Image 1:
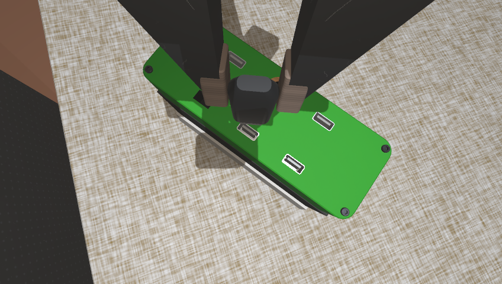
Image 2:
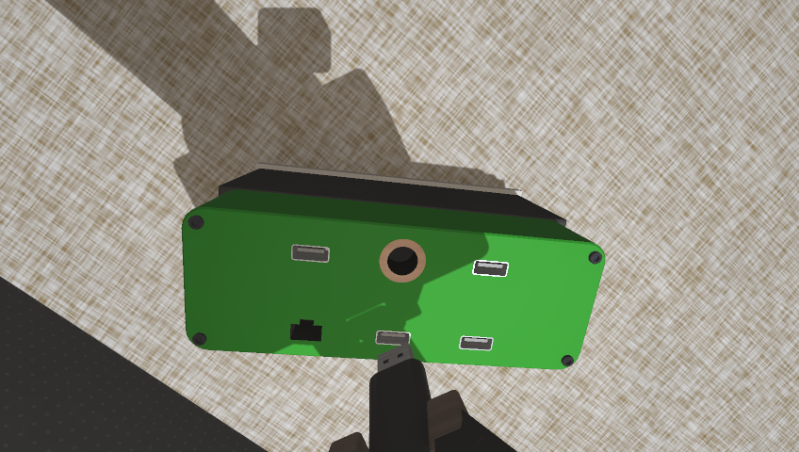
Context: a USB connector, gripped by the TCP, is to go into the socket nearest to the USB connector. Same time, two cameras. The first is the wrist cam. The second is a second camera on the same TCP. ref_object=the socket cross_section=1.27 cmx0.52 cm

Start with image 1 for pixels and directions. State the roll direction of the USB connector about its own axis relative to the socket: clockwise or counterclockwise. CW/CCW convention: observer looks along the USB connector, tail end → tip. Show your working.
Across its tip, its midline runs from (240, 119) to (261, 121)
Matched to the socket, that would run from (242, 114) to (259, 127)
So it's rolled about 31° counterclockwise
Final answer: Counterclockwise

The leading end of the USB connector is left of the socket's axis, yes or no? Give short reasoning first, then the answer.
Tip at (250, 120), socket at (247, 131)
Gap along the axis ≈ 14.8 mm
Pushed straight in, it lands at (250, 126)
Its miss has a component of 2.5 px right
Scale that way ≈ 1.65 px/mm
Offset = 2.5 / 1.65 = 1.5 mm
Final answer: No

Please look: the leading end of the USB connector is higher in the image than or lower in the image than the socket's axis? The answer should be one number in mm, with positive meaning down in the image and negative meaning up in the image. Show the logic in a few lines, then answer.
Tip at (250, 120), socket at (247, 131)
Gap along the axis ≈ 14.8 mm
Pushed straight in, it lands at (250, 126)
Its miss has a component of 4.7 px up in the image
Scale that way ≈ 1.61 px/mm
Offset = 4.7 / 1.61 = 2.9 mm
Final answer: -2.9
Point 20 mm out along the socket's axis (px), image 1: (248, 123)
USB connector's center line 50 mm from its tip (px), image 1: (253, 85)
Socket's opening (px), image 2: (393, 338)
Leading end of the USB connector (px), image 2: (395, 353)
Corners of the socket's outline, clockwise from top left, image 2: (377, 331), (409, 333), (408, 344), (376, 342)
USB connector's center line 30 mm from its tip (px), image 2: (401, 418)
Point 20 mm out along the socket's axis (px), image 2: (396, 370)
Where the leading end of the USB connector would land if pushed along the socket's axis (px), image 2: (392, 330)
